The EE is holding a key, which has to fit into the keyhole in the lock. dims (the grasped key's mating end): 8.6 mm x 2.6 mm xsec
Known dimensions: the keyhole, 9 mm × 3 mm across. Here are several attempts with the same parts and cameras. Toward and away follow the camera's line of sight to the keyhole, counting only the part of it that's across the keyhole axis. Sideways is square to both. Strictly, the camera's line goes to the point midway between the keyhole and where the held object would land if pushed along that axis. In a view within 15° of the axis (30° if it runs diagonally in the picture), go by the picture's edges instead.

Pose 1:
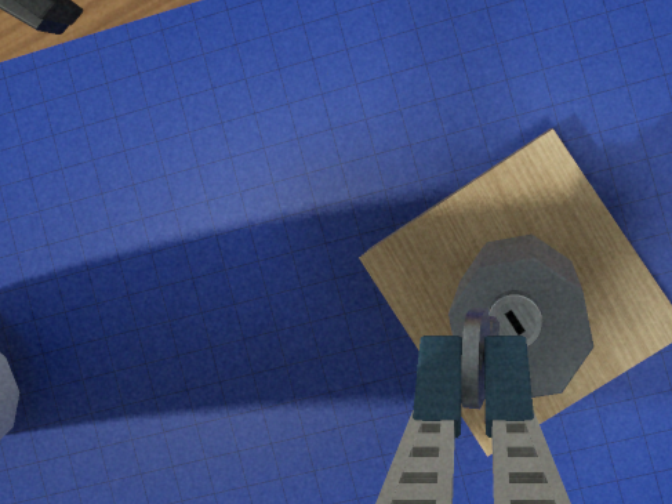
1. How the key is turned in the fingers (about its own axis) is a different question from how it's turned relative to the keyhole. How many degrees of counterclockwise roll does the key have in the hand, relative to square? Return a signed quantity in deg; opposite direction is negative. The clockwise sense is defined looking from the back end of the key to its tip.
-2

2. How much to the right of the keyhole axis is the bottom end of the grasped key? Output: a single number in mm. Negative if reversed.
-6.4

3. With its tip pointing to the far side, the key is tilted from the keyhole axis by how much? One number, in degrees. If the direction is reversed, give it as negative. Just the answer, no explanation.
11

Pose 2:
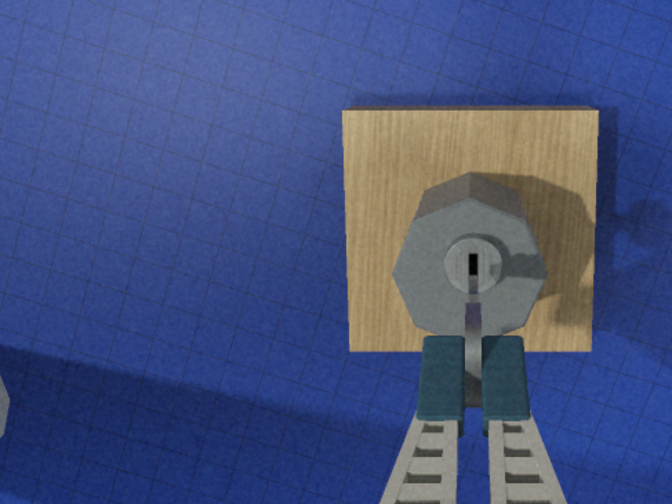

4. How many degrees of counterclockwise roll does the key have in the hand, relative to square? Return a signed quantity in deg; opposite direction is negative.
0

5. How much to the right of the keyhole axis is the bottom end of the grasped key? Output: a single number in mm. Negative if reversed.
0.0

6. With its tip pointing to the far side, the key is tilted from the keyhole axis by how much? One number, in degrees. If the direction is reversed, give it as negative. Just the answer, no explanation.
0

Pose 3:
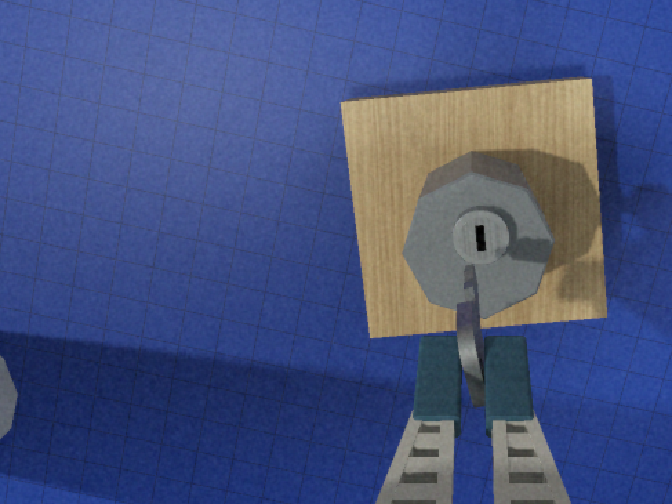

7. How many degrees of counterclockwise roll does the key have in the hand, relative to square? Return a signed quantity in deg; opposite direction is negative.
13

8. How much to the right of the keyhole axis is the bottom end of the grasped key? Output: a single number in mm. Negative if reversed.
-3.4

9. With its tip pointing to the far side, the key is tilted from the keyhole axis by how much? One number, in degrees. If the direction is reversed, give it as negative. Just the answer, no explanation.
-5

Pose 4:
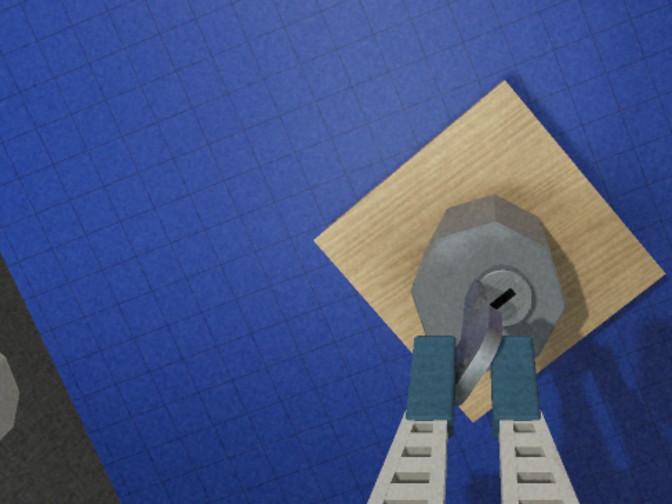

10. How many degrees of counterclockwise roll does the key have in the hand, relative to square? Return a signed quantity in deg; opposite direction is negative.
-32

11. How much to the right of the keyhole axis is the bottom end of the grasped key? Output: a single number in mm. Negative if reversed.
-8.4

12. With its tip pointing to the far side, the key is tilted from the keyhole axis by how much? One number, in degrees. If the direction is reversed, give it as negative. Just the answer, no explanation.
0

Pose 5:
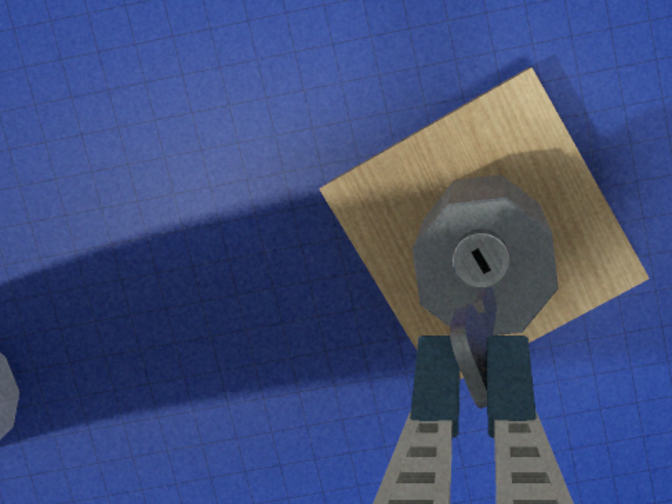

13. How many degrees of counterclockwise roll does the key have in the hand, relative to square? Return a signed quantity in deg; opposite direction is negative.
22

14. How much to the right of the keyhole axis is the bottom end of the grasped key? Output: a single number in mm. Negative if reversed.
2.3

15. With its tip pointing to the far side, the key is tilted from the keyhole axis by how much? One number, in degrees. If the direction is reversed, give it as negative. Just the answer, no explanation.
3

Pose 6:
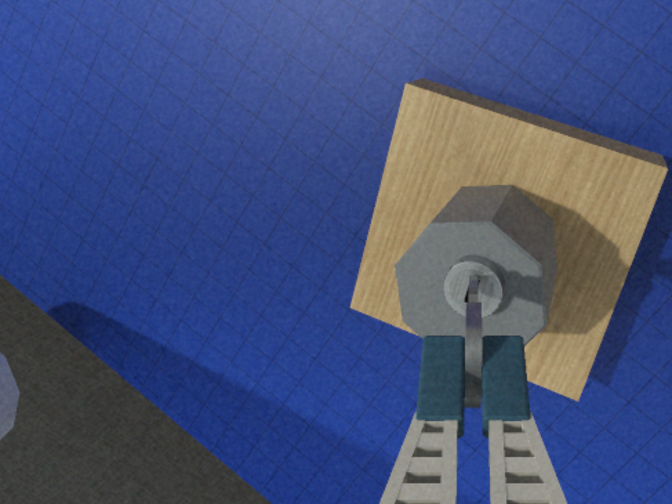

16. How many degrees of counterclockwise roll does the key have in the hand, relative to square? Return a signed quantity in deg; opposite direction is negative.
-1

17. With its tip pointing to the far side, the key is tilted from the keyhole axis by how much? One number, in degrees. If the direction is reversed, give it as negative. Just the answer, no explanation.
9

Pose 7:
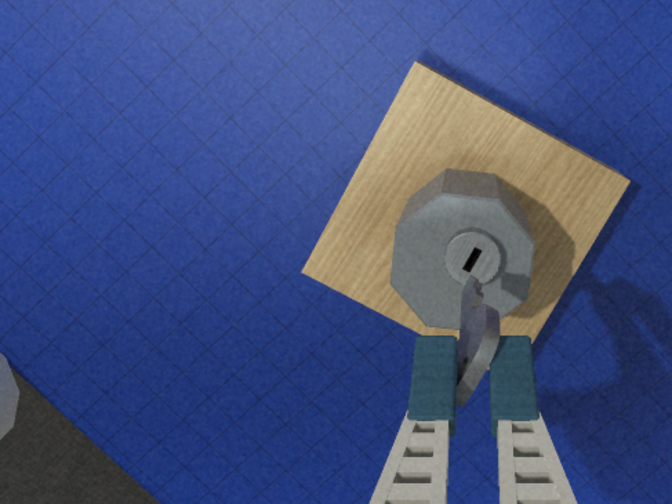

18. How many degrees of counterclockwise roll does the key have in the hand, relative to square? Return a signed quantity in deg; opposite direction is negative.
-29

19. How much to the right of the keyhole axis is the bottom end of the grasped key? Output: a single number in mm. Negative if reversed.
0.0

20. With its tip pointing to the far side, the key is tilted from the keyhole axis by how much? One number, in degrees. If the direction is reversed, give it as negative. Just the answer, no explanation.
0
